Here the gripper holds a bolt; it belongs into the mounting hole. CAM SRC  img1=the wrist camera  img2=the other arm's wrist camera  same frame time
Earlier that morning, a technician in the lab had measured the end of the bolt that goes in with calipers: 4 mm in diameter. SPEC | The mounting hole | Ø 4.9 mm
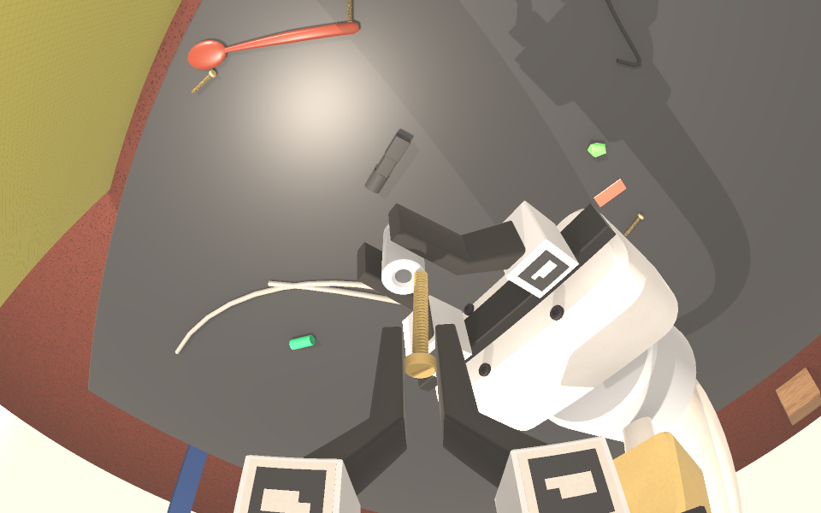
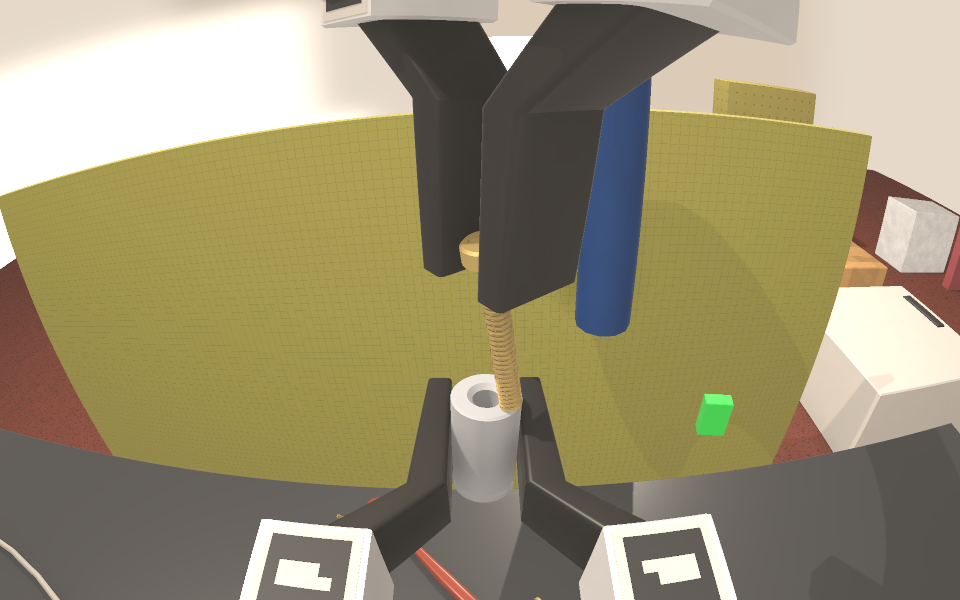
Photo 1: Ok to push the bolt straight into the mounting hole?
No. Swing the bolt's tail end 3° to the right and 9° toward the viewer, pivoting on its tip. Move the bolt 4.8 mm to the left and 1.2 mm away from the viewer. Then slide it straight in.
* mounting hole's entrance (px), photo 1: x=403, y=278
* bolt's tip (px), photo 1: x=420, y=274
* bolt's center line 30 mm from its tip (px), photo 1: x=420, y=369
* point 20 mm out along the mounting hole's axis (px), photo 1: x=404, y=328
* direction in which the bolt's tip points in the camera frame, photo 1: [0.02, -0.69, 0.72]
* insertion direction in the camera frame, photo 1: [-0.03, -0.57, 0.82]
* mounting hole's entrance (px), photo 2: x=486, y=394
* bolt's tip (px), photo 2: x=510, y=404
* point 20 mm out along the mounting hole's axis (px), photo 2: x=489, y=293
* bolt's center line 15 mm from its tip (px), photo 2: x=500, y=333
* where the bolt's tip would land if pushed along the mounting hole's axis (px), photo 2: x=510, y=406
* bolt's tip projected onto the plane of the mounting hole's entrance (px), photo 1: x=420, y=273
